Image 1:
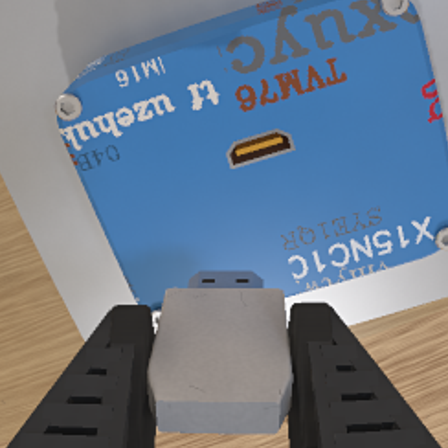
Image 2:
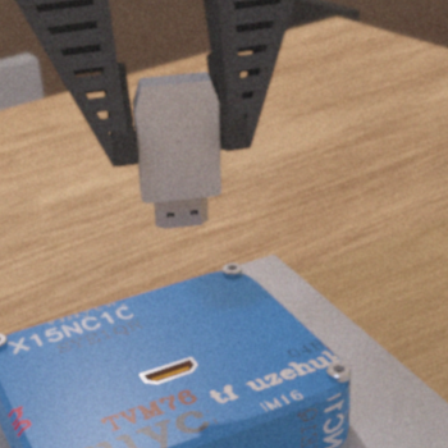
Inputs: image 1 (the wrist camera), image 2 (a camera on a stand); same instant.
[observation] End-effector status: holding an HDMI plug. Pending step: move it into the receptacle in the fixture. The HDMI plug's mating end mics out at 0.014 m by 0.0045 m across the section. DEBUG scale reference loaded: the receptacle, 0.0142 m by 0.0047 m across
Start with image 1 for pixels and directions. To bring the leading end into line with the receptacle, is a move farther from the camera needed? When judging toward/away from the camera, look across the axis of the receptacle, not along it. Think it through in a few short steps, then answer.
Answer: Image 1: leading end at [226, 280], receptacle at [259, 147]
Image 2: leading end at [182, 223], receptacle at [170, 371]
Let g be the gap along the axis, d the offset away from image 1's camera, and s the offset to the right in image 1
s ≈ -8.4 mm
In image 1 it looks 24.1 mm out along the axis: 0.34 g + 0.94 d + 0.08 s = 24.1
In image 2 it looks 38.7 mm out along the axis: 0.8 g + 0.6 d - 0.06 s = 38.7
Solving: g = 38.4 mm, d = 12.5 mm
So: no
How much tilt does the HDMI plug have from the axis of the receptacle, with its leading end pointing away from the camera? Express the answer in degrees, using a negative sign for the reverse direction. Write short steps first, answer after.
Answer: Leading end at [226, 280]
30 mm back along its center line: [220, 373]
If it were straight, that would be at [224, 384]
The difference has a component of 10.3 px closer to the camera
At about 5.07 px/mm, that's 10.3 / 5.07 = 2.0 mm
Its rear end leans asin(2.0 / 30) = 4° that way, so its leading end points farther from the camera
So: 4
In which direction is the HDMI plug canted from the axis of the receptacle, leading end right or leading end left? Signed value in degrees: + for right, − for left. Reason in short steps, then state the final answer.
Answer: Leading end at [226, 280]
30 mm back along its center line: [220, 373]
If it were straight, that would be at [224, 384]
The difference has a component of 3.6 px left
At about 6.68 px/mm, that's 3.6 / 6.68 = 0.5 mm
Its rear end leans asin(0.5 / 30) = 1° that way, so its leading end points right
So: 1
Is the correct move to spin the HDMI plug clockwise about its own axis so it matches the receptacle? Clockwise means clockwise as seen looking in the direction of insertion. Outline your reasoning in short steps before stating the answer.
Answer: Across its leading end, its midline runs from [189, 280] to [263, 281]
Matched to the receptacle, that would run from [191, 290] to [261, 271]
So it's rolled about 18° clockwise
So: no
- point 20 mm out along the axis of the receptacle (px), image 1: [263, 180]
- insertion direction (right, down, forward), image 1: [0.05, -0.43, 0.90]
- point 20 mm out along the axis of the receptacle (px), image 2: [164, 310]
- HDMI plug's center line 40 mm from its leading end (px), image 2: [174, 81]
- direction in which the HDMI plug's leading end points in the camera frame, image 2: [0.06, 0.82, 0.57]
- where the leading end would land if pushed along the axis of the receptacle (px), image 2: [192, 341]
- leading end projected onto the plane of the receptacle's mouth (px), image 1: [226, 197]
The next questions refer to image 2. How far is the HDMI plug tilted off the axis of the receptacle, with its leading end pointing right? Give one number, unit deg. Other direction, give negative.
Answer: -1
